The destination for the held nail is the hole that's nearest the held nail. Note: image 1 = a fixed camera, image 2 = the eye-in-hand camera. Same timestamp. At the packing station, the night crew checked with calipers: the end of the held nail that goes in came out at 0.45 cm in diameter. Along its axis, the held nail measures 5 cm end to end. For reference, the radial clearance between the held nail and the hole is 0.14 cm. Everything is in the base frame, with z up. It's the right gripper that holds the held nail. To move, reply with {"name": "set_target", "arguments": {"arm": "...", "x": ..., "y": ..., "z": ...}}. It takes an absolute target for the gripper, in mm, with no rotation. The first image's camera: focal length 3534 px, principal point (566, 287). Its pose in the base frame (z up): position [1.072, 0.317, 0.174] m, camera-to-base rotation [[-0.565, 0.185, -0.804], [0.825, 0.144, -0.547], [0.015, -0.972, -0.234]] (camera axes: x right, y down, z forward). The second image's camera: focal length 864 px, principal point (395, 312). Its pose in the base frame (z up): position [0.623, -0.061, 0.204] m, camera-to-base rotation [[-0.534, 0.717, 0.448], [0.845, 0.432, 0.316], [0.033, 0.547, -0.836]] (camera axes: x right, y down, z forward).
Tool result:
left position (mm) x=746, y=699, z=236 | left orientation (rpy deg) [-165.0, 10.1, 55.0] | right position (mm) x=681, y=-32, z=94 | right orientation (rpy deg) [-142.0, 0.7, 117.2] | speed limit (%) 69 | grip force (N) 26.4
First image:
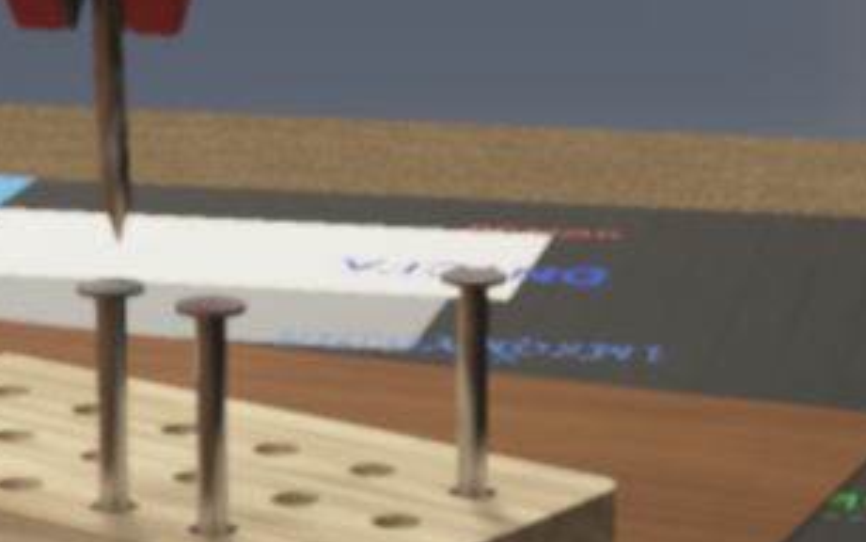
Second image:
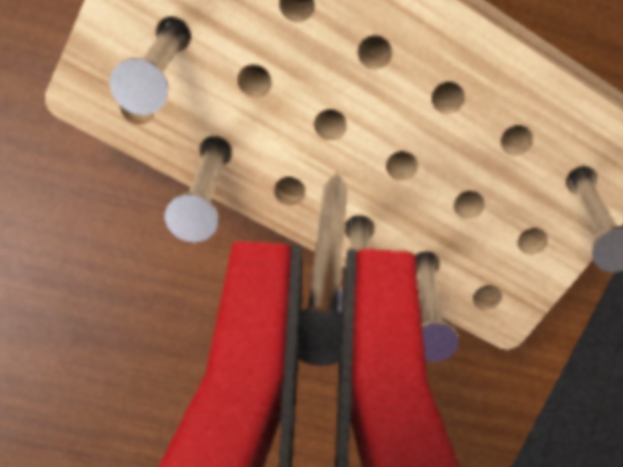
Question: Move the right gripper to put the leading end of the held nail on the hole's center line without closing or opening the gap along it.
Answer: {"name": "set_target", "arguments": {"arm": "right", "x": 685, "y": -32, "z": 94}}
